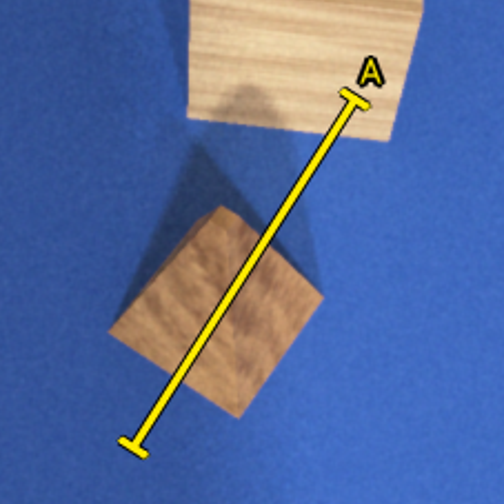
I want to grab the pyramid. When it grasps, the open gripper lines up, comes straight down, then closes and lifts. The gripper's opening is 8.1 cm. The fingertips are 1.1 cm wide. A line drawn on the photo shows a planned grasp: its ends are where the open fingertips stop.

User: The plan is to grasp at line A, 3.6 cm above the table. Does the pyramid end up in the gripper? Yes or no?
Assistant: No
